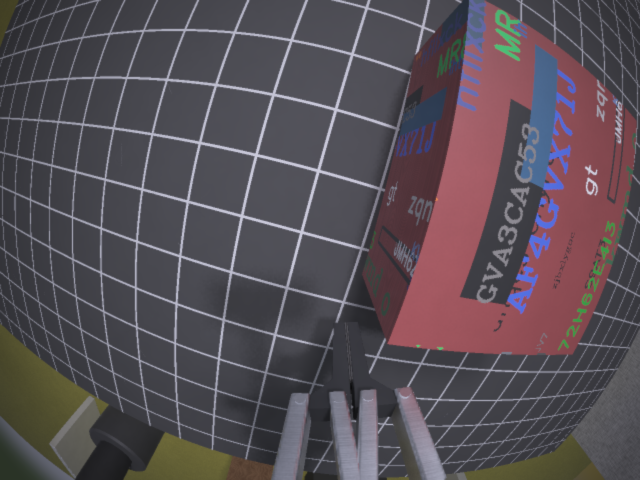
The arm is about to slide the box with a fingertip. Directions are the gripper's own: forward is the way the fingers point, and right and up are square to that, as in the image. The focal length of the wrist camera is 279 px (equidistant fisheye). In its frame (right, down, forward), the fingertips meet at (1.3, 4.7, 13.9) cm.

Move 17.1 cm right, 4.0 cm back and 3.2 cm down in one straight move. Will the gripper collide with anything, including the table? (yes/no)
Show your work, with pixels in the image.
Path of the gripper's tip: (345, 331) to (583, 368)
Height above the table: 3.5 cm to 6.5 cm
Nothing is in the way.
Answer: no

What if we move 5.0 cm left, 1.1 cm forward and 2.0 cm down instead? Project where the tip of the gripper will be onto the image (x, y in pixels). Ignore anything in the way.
(260, 339)

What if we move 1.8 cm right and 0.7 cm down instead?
(377, 337)

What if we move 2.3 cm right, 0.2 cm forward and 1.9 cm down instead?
(384, 347)

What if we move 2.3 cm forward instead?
(342, 301)
